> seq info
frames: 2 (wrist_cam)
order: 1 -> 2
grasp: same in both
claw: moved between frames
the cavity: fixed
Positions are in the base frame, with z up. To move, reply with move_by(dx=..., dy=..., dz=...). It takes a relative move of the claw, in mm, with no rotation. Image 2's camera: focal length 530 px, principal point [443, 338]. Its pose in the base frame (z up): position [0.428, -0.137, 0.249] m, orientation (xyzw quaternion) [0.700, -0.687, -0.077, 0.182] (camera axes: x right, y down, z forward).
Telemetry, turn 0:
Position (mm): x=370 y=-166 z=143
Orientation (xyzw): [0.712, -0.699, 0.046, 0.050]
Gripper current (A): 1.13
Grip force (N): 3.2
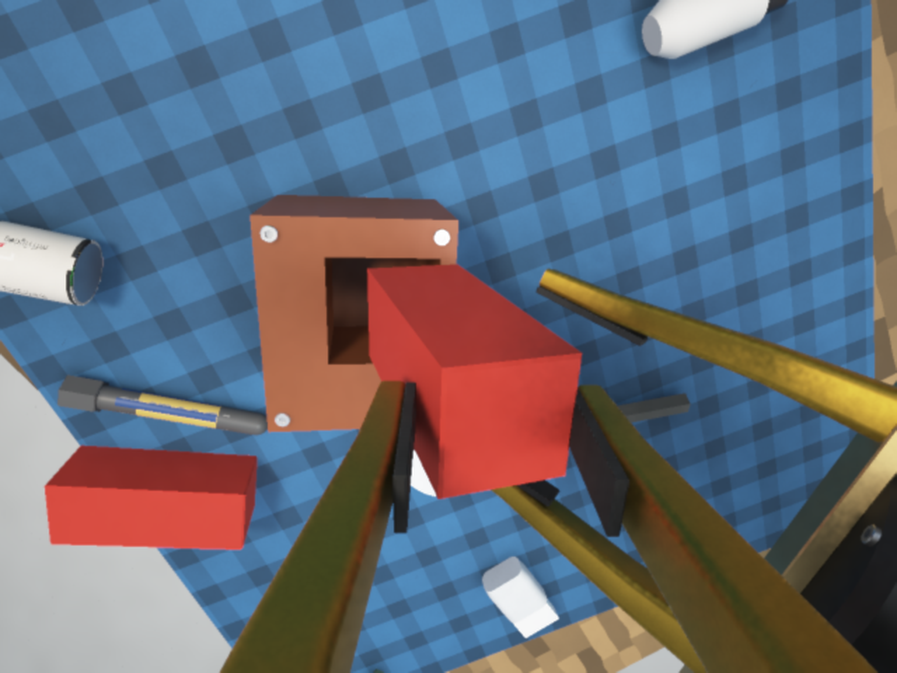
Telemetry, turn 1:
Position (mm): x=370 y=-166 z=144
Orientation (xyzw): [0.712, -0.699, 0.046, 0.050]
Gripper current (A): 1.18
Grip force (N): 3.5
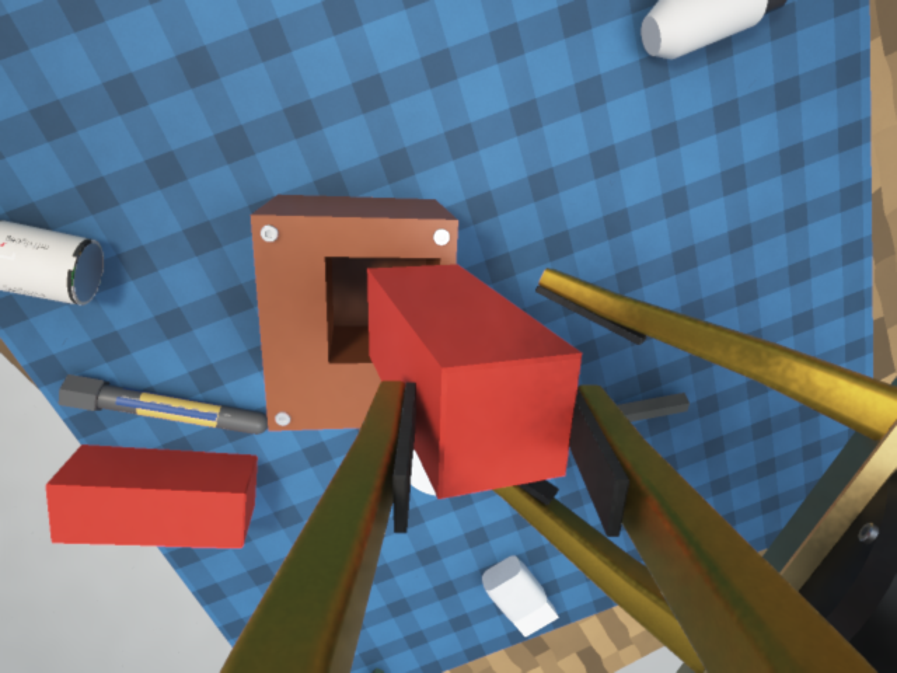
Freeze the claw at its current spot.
move_by(dx=0, dy=0, dz=0)

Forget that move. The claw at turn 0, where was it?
x=370 y=-166 z=143
